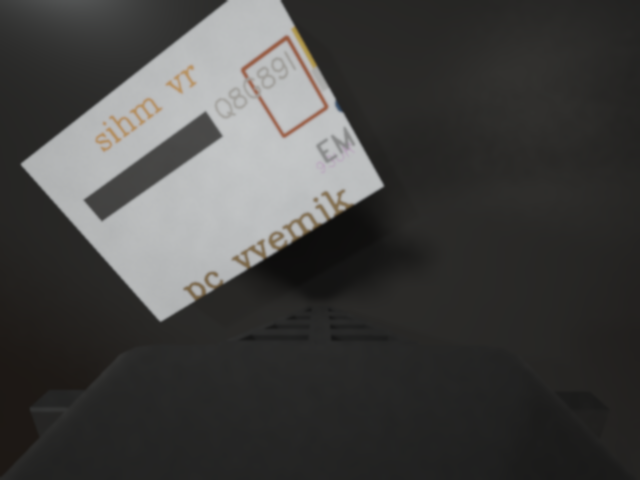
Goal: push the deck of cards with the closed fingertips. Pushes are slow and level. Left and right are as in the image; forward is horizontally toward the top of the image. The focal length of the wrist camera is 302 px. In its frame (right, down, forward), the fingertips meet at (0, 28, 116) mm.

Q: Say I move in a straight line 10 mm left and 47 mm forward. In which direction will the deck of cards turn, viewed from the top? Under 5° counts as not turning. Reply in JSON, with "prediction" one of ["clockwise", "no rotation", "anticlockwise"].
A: {"prediction": "anticlockwise"}

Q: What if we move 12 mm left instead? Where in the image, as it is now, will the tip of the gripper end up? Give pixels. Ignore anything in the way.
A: (289, 313)
